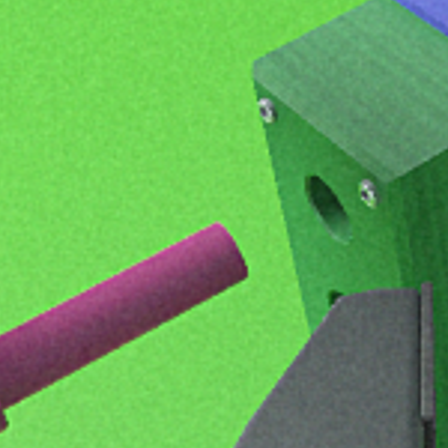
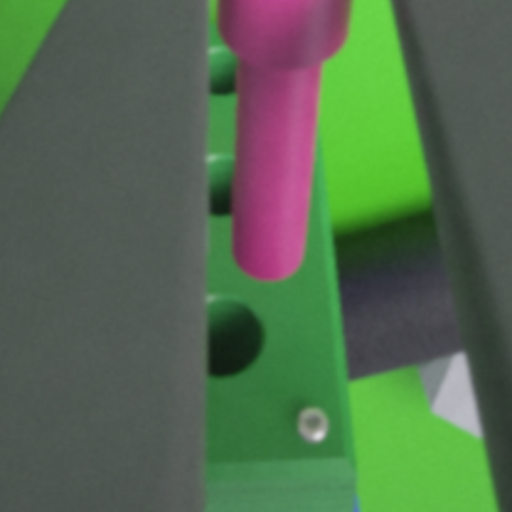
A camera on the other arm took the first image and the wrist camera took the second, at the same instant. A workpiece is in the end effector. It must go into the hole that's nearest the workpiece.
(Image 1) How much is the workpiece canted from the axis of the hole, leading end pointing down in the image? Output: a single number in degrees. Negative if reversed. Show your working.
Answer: Leading end at (231, 250)
30 mm back along its center line: (58, 342)
If it were straight, that would be at (62, 348)
The difference has a component of 6.8 px up in the image
At about 6.76 px/mm, that's 6.8 / 6.76 = 1.0 mm
Its back end leans asin(1.0 / 30) = 2° that way, so its leading end points down in the image
=> 2
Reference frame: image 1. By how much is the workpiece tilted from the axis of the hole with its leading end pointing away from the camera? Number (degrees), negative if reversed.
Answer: -2
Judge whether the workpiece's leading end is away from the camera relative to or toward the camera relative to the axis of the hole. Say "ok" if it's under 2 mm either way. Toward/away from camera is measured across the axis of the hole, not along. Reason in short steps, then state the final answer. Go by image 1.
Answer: Image 1: leading end at (231, 250), hole at (327, 209)
Image 2: leading end at (267, 247), hole at (222, 334)
Let g be the gap along the axis, d the offset away from image 1's camera, and s the offset downward in image 1
s ≈ -2.0 mm
In image 1 it looks 16.3 mm out along the axis: 0.94 g + 0.35 d = 16.3
In image 2 it looks 7.0 mm across the axis (right is positive): 0.75 d - 0.66 s = 7.0
Solving: g = 14.5 mm, d = 7.6 mm
=> away
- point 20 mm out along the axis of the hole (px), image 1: (220, 271)
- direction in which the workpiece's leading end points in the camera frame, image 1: [0.80, -0.47, 0.37]
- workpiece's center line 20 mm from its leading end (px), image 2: (273, 151)
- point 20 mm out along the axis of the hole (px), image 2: (216, 251)
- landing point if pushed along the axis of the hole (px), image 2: (268, 306)
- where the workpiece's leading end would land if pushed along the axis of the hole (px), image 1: (306, 206)
